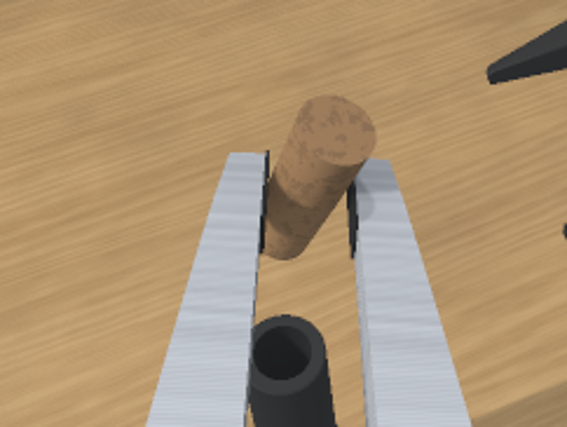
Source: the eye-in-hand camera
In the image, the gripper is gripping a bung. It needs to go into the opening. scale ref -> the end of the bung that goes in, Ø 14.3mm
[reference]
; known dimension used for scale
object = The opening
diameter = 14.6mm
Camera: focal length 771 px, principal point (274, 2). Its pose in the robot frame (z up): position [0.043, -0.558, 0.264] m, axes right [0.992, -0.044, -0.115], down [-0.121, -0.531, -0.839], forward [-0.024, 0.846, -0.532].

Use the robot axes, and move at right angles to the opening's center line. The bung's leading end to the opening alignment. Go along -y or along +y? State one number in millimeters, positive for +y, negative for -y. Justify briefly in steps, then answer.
Move right ≈ -4.2 mm, along [1.00, 0.09, 0.00]
Move to the far side ≈ -0.1 mm, along [-0.09, 1.00, 0.00]
y: -4.2 × 0.09 + -0.1 × 1.0 = -0.5 mm
Answer: -0.5

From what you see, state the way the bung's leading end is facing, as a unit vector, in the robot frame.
[-0.35, 0.24, -0.91]

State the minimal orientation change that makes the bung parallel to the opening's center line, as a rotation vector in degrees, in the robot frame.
[-14, -21, 0]

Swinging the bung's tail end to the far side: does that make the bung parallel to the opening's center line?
Yes

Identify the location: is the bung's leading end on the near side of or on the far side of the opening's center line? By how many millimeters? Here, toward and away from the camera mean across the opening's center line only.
0.1 mm to the far side

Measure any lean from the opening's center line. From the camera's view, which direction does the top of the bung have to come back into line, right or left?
Left

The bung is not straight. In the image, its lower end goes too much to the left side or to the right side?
left

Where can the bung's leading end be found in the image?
(280, 232)

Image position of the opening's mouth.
(282, 352)

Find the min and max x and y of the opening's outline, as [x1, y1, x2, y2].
[253, 325, 311, 380]

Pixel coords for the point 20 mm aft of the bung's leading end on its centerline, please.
(305, 185)

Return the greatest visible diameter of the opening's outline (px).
60

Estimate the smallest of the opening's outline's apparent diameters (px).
54

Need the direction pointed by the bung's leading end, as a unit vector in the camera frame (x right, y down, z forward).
[-0.25, 0.67, 0.70]

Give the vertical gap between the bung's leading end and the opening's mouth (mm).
42.0

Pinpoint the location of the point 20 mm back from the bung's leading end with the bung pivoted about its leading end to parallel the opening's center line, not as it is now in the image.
(269, 165)

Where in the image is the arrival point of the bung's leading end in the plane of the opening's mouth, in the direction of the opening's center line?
(299, 348)

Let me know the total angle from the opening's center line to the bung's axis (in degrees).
25
